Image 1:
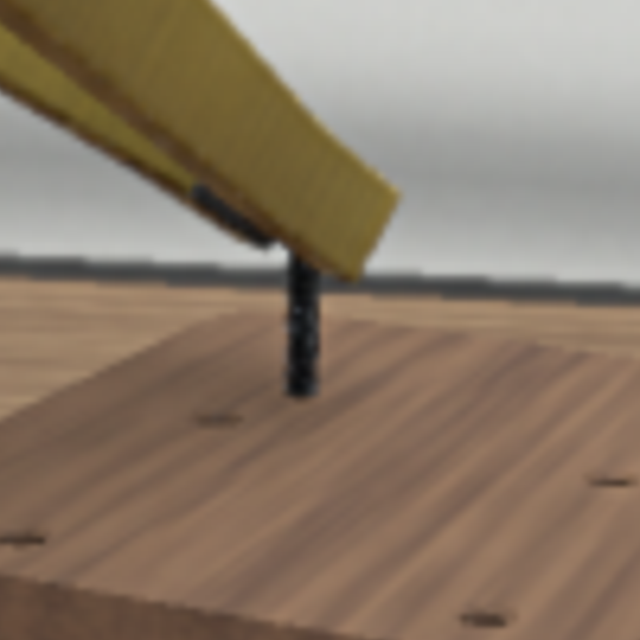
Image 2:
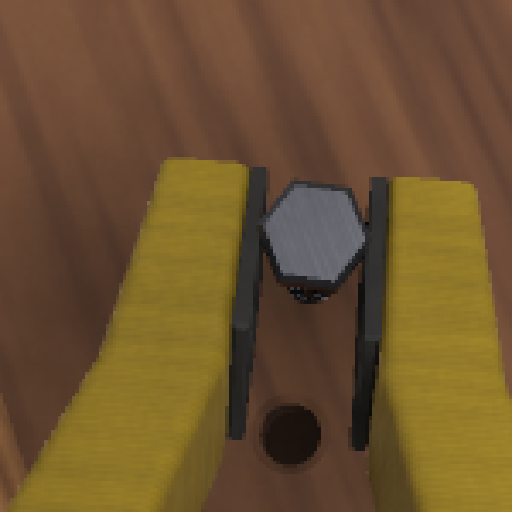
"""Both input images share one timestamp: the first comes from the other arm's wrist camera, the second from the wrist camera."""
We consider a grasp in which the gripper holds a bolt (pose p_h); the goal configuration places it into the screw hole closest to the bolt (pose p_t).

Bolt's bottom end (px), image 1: (300, 393)
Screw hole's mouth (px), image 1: (215, 418)
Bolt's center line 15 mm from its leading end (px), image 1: (303, 287)
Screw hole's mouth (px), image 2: (290, 433)
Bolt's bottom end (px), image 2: (310, 278)
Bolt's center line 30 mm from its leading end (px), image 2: (314, 240)
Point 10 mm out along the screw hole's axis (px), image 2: (283, 422)
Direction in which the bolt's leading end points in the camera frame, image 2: [-0.03, 0.23, 0.97]
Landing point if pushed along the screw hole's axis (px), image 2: (311, 281)
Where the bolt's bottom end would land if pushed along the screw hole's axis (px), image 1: (300, 404)

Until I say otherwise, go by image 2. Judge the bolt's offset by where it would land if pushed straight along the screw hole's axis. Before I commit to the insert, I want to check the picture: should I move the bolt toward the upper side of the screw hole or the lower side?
Move it toward the lower side in the picture.

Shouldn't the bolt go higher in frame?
No

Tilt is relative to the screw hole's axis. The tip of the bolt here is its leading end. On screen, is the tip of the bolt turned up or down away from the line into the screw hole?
up

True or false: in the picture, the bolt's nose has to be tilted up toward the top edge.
False
